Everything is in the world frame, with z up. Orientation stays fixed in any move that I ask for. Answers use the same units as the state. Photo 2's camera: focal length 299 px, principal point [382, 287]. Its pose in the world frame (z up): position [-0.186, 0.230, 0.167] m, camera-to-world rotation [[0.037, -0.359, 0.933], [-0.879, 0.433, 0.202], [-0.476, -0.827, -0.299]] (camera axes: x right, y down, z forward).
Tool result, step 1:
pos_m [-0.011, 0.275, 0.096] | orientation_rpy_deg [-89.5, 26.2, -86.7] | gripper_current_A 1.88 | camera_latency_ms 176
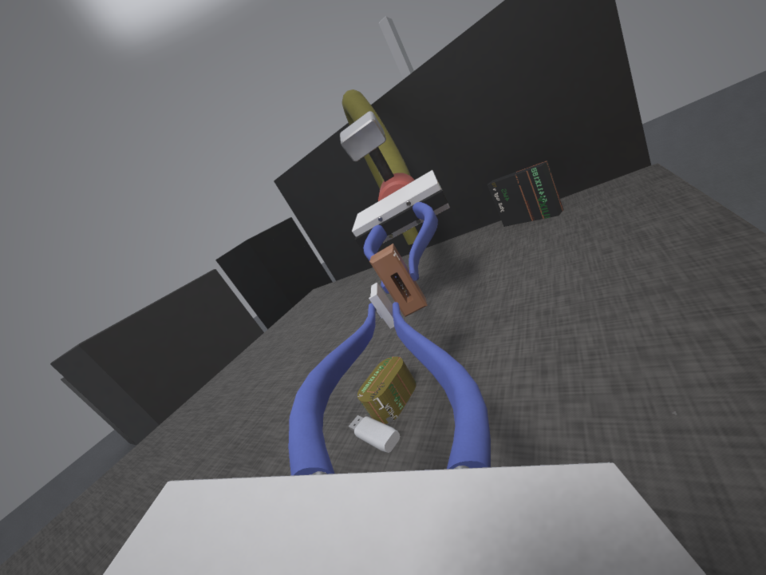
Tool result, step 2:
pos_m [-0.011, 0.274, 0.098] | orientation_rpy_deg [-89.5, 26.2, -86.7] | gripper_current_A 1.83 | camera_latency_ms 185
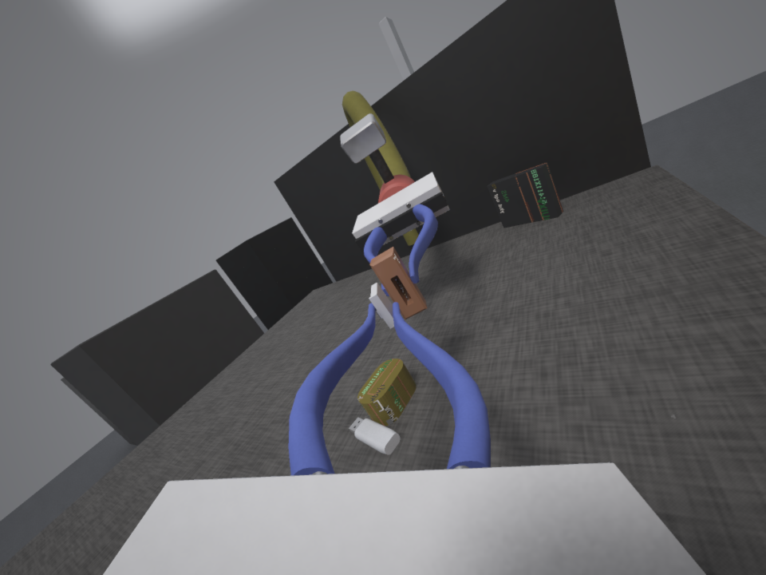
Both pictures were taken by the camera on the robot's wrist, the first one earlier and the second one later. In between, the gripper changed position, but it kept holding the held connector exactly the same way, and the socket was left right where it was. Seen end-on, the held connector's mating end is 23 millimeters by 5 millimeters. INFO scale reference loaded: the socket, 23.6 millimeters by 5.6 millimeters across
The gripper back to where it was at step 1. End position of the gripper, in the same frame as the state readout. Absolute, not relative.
[-0.011, 0.275, 0.096]

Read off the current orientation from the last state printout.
[-89.5, 26.2, -86.7]

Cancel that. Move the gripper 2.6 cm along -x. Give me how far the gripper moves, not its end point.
[-0.026, 0.000, 0.000]
